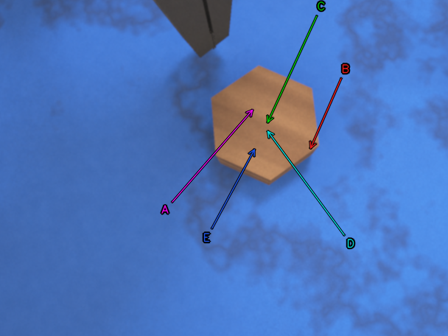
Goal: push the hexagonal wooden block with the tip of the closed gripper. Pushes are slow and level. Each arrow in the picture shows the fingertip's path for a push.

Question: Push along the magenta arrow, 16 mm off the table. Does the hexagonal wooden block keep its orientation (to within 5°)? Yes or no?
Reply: No
